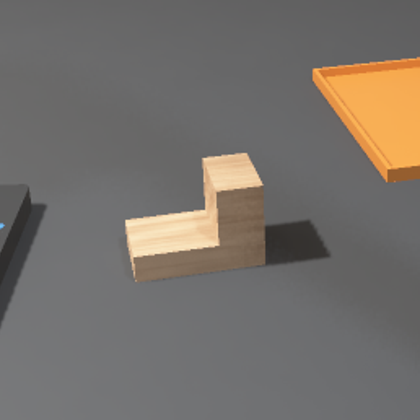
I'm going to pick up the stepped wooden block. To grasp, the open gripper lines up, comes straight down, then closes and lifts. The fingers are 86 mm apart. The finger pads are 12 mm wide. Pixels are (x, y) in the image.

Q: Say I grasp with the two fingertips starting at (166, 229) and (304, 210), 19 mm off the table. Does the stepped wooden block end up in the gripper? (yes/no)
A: yes
